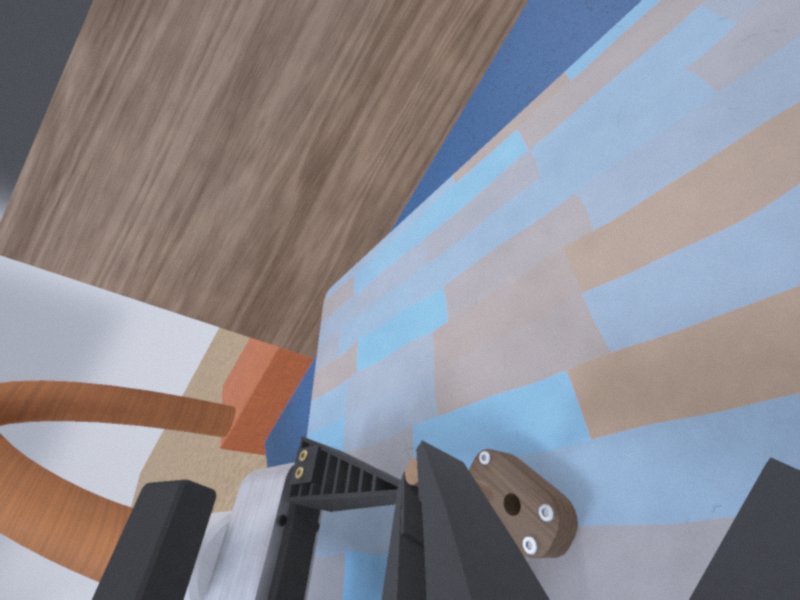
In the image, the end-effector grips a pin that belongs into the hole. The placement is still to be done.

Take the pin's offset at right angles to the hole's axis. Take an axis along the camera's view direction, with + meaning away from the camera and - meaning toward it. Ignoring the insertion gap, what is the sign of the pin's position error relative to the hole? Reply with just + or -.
-
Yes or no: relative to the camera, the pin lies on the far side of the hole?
No
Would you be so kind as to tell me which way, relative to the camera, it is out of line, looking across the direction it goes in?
Toward the camera
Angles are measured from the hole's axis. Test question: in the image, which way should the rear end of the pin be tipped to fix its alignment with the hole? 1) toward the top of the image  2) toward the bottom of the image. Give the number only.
2
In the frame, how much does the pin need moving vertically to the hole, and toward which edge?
2 mm, toward the bottom edge
